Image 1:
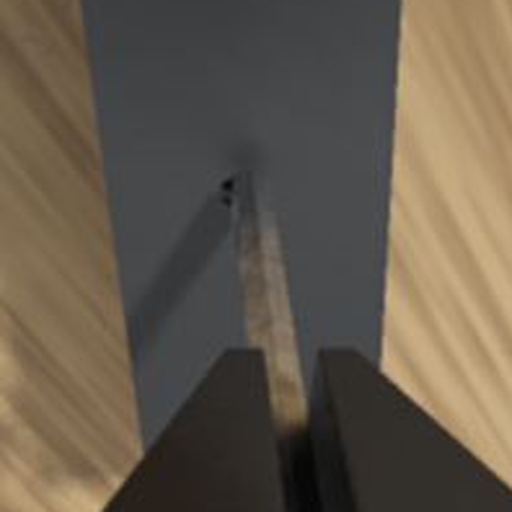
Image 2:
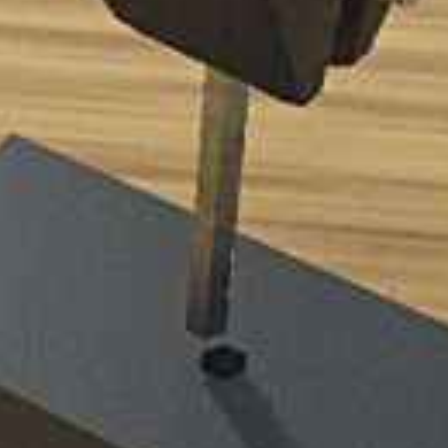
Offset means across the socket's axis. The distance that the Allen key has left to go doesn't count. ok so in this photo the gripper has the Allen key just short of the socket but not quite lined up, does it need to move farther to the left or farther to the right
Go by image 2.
farther to the right
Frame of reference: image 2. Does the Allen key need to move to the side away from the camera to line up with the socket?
No
